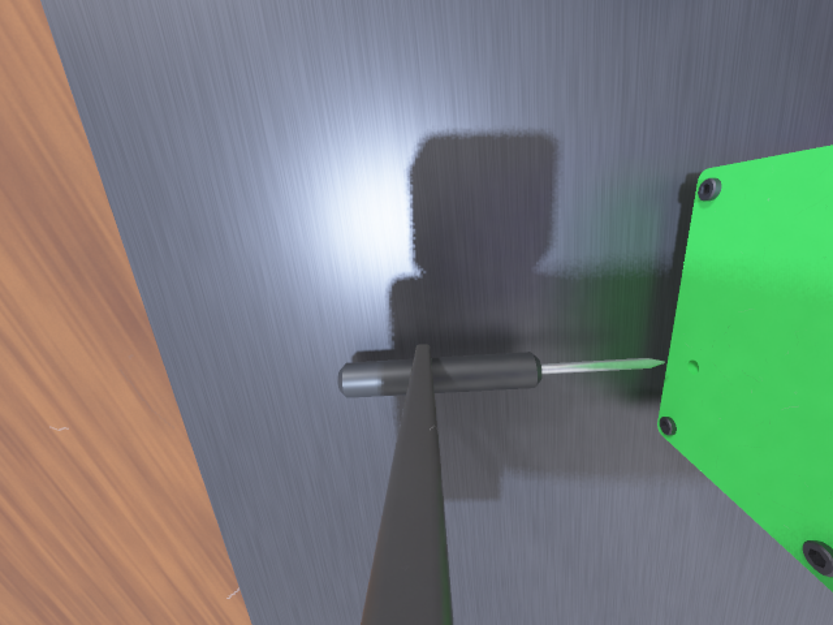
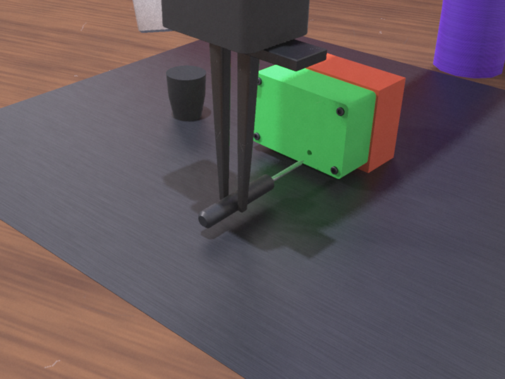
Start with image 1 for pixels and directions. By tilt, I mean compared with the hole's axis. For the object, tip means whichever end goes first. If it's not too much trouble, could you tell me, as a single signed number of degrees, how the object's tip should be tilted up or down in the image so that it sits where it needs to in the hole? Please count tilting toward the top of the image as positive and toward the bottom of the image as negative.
-2°
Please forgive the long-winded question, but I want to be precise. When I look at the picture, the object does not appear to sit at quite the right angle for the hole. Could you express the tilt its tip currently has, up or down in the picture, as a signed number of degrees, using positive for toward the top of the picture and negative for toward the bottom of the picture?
+2°
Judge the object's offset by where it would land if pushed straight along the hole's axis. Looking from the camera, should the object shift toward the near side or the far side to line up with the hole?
Near side
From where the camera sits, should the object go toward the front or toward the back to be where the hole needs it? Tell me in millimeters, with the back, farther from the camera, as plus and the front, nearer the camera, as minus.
-3.6 mm
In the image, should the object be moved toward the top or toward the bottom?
Bottom
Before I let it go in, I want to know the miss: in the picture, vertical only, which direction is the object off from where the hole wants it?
Up
